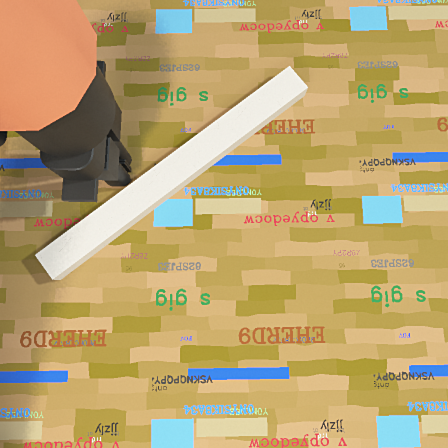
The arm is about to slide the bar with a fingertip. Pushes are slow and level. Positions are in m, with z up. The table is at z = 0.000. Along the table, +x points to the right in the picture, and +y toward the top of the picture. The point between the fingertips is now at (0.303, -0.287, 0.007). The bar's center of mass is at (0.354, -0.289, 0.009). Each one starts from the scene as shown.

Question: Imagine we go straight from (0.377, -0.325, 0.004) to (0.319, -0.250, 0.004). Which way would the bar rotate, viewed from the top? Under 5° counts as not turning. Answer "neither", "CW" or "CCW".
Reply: CW

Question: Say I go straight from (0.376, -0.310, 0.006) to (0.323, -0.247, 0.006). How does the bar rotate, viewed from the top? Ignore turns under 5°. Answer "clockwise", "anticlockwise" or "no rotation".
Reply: anticlockwise

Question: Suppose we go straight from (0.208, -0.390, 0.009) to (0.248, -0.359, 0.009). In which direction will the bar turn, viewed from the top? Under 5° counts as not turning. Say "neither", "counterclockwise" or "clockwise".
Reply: neither

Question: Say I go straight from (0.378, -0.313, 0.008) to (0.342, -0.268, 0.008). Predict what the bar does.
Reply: It slides, and turns counterclockwise by about 20° (seen from above).

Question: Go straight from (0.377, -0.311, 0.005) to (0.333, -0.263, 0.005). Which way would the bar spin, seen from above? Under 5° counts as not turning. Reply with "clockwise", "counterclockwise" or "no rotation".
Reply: counterclockwise

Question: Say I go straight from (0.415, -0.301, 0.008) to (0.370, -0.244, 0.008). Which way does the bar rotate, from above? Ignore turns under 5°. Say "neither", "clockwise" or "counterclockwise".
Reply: counterclockwise

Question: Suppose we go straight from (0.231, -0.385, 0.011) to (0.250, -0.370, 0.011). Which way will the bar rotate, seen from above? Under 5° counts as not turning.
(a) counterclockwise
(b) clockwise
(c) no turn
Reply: c

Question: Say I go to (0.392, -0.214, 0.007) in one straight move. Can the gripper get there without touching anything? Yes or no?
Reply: Yes

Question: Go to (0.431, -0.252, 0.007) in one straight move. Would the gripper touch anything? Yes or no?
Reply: Yes
